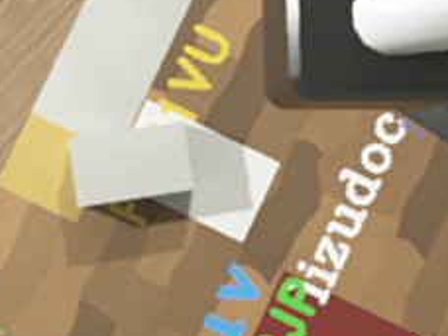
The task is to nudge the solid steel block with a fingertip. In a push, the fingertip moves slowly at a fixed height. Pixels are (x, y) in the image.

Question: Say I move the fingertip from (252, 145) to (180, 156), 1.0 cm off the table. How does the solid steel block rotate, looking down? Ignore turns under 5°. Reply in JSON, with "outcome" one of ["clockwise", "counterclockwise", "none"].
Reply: {"outcome": "none"}

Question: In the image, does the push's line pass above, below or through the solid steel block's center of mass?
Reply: Through it

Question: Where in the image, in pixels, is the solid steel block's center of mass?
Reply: (131, 164)

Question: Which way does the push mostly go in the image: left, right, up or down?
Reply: left
